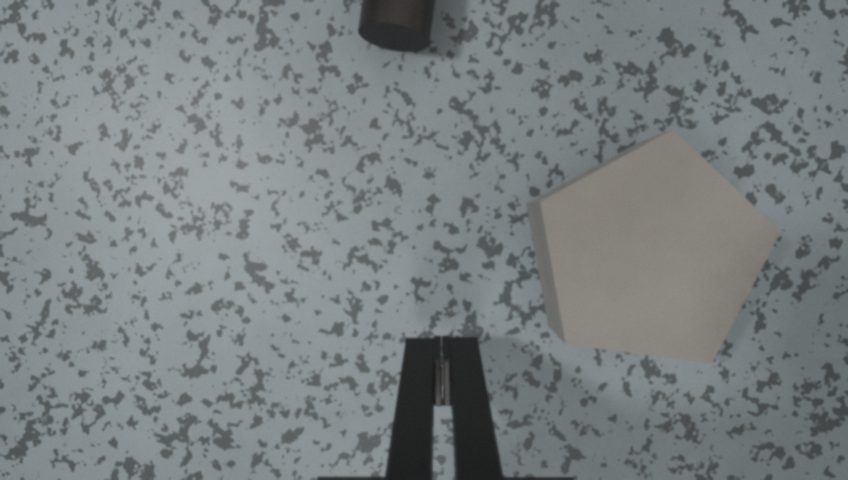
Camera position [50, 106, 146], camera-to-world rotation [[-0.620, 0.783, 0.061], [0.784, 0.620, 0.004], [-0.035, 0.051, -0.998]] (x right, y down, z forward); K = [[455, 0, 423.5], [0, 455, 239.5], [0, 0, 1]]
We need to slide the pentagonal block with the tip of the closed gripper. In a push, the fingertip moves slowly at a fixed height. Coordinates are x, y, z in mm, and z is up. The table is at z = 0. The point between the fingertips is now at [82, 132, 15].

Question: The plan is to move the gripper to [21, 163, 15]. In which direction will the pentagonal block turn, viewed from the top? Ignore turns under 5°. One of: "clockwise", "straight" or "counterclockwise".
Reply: counterclockwise

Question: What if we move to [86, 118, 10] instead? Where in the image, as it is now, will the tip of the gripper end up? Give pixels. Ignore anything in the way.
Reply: [397, 332]

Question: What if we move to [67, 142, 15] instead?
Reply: [501, 340]

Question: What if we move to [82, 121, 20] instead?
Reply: [411, 337]

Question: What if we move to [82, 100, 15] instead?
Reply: [356, 288]
